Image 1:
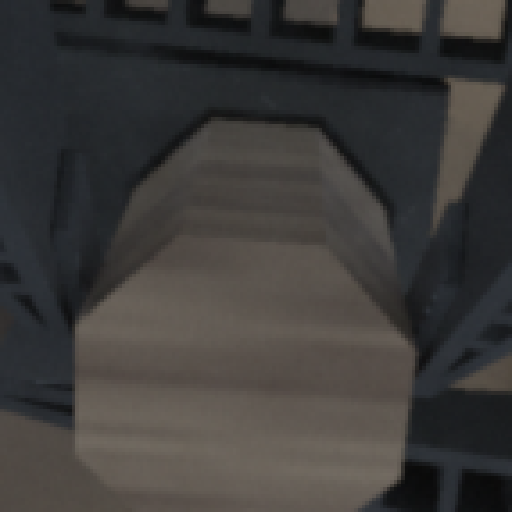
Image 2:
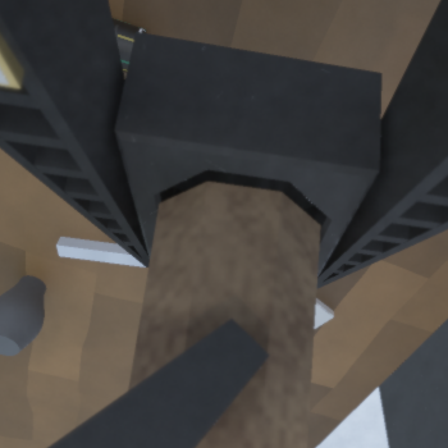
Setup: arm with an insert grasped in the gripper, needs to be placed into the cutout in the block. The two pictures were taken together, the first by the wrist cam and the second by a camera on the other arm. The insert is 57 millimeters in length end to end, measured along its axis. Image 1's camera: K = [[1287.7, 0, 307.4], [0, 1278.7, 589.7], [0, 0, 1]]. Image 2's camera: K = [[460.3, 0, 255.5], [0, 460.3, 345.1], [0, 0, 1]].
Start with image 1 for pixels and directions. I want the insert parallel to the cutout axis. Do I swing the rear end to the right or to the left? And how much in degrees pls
0°
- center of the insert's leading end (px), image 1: (257, 249)
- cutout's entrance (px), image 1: (257, 250)
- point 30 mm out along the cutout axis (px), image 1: (251, 319)
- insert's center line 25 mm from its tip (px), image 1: (251, 306)
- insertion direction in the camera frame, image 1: [-0.01, -0.51, 0.86]
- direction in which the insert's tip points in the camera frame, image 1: [-0.01, -0.51, 0.86]
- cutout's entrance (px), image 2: (241, 226)
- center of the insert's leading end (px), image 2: (238, 231)
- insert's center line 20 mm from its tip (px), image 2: (229, 315)
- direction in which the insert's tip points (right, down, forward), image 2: [0.09, -0.96, 0.27]
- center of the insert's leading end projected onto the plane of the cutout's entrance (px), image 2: (239, 226)
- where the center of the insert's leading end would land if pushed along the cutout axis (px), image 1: (257, 246)
